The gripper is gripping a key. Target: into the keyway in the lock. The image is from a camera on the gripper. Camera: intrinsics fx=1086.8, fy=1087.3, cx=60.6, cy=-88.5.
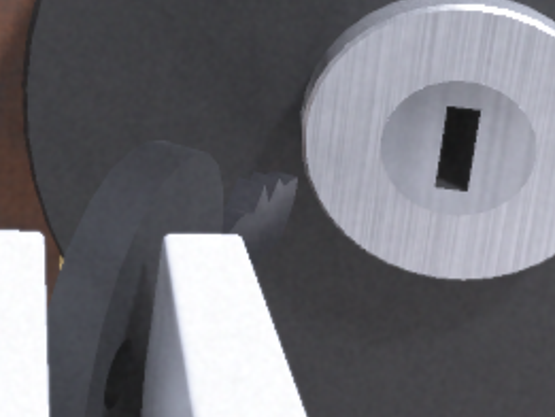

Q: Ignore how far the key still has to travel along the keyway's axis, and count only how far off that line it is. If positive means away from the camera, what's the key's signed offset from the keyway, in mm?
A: +1 mm

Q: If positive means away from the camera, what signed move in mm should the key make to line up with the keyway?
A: -1 mm

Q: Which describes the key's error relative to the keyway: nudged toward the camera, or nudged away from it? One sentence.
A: It's nudged away from the camera.

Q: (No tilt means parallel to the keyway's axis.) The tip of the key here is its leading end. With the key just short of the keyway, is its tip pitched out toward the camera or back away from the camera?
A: Back away from the camera

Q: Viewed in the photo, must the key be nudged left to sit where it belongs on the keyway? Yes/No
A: No

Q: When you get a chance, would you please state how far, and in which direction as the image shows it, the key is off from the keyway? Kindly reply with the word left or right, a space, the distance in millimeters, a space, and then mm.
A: left 16 mm

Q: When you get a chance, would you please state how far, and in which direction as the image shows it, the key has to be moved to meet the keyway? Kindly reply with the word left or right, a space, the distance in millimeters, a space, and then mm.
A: right 16 mm

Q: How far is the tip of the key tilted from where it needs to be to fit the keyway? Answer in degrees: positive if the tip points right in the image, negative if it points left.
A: +11.7°
